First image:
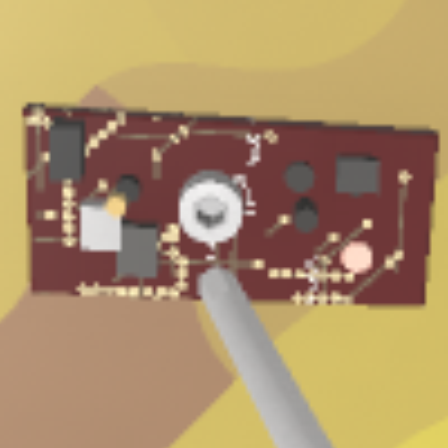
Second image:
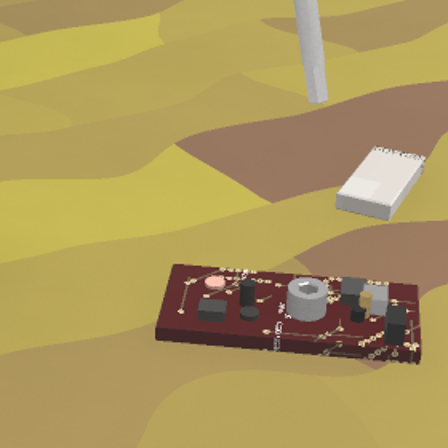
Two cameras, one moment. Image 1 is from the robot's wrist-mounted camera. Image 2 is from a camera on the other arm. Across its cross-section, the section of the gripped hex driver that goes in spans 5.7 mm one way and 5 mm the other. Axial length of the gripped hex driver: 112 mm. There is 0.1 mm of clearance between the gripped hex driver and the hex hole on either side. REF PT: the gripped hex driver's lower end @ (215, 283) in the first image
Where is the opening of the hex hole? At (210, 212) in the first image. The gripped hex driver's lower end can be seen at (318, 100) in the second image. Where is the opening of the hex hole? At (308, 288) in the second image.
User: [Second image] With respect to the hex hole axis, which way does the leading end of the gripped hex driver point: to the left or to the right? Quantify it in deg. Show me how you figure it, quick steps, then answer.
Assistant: Leading end at (318, 100)
20 mm back along its center line: (308, 24)
If it were straight, that would be at (325, 24)
The difference has a component of 17.4 px to the left
At about 4.02 px/mm, that's 17.4 / 4.02 = 4.3 mm
Its rear end leans asin(4.3 / 20) = 12° that way, so its leading end points to the right
So: Right, 12°

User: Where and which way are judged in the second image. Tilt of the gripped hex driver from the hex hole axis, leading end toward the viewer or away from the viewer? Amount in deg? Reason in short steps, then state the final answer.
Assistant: If it were straight, the gripped hex driver would be seen about 67° from end-on
It's seen about 69° from end-on
Its rear end leans 69 - 67 = 2° away from the viewer, so its leading end points toward the viewer
So: Toward, 2°

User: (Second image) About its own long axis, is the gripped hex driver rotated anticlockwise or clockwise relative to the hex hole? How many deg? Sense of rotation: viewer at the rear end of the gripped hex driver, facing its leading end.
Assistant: Can't tell exactly from this view: probably between 22° clockwise and 12° anticlockwise. I'd look again from closer, or from another side.

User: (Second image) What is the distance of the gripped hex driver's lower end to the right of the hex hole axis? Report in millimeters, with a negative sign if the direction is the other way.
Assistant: -1.9

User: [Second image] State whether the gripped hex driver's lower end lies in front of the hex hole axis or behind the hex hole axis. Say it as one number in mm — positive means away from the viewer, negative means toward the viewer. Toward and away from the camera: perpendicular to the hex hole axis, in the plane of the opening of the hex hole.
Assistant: -9.3

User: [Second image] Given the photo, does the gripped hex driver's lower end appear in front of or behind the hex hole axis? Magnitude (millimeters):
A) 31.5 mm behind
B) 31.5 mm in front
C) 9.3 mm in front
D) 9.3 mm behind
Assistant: C

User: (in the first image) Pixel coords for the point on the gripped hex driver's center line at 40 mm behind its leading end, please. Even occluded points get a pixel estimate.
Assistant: (281, 405)

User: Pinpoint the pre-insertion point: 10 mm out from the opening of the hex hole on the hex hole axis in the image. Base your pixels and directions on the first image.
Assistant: (209, 229)

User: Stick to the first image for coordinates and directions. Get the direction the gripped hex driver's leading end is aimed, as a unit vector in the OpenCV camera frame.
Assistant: [-0.38, -0.44, 0.81]

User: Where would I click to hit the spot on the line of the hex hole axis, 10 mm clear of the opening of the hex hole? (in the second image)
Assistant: (310, 259)

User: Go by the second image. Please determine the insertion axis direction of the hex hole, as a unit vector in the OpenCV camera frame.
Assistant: [-0.04, 0.80, 0.59]

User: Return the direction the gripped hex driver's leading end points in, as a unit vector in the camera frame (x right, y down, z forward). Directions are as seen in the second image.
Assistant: [0.17, 0.82, 0.55]

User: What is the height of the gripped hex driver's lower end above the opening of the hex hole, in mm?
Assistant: 62.7 mm

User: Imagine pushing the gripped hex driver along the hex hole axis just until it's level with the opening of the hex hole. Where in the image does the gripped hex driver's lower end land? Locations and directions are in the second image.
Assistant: (299, 304)

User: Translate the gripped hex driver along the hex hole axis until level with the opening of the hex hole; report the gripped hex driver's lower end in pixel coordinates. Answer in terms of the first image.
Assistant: (222, 165)

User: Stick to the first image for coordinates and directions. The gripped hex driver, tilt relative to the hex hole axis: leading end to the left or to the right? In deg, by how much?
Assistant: Left, 13°
